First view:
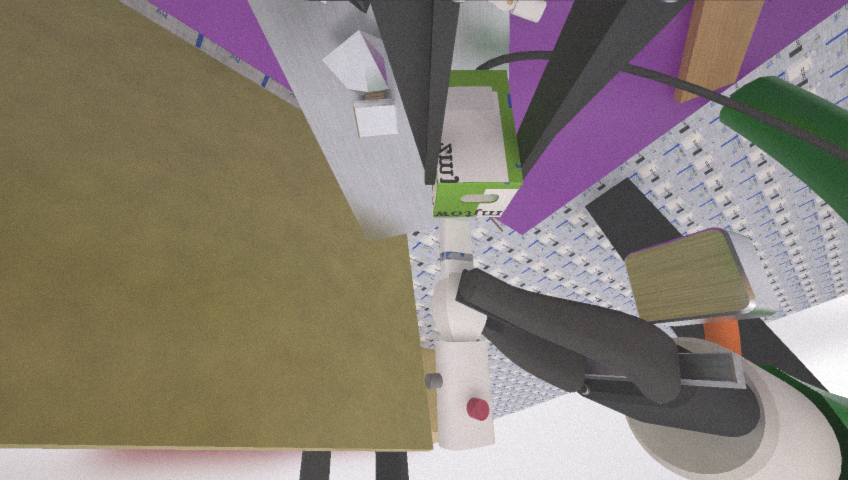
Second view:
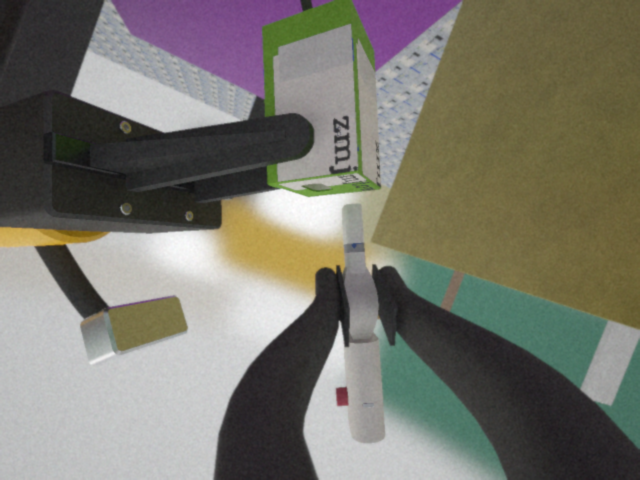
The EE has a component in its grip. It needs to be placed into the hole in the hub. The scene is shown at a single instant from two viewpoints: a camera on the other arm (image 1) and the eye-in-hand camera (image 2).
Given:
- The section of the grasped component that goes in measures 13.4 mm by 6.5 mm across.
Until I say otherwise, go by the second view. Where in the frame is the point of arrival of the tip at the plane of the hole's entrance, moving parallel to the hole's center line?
(350, 189)

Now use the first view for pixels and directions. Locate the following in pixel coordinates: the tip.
(454, 222)

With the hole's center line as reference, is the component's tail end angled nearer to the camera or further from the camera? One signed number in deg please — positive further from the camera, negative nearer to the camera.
1

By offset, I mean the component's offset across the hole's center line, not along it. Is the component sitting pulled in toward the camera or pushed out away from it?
Pushed out away from the camera, 7 mm.

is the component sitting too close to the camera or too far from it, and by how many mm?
too far from the camera, 7 mm

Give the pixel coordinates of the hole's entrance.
(479, 199)

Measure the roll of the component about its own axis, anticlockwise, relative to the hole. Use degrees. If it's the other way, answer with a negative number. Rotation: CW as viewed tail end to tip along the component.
-24

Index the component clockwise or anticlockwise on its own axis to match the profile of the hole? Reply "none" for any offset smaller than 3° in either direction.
Anticlockwise

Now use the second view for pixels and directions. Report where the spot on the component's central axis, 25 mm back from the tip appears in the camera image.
(355, 273)

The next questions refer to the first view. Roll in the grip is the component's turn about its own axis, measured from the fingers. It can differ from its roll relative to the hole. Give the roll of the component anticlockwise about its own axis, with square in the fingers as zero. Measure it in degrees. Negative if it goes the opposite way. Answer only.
0

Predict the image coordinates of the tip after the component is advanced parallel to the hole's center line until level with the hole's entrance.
(453, 208)

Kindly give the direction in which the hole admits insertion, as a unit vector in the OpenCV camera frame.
[-0.01, -0.94, 0.34]

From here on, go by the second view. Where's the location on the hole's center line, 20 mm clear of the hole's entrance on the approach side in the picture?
(320, 243)

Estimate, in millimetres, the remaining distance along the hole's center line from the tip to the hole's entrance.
6 mm

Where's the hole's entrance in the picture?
(317, 187)

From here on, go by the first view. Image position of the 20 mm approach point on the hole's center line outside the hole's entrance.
(483, 246)

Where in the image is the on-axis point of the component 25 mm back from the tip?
(457, 281)

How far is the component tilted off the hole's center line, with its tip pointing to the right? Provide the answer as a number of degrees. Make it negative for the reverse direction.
0

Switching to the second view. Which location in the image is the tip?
(351, 206)

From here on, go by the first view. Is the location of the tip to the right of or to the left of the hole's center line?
Left

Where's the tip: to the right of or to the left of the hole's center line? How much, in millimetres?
11 mm left
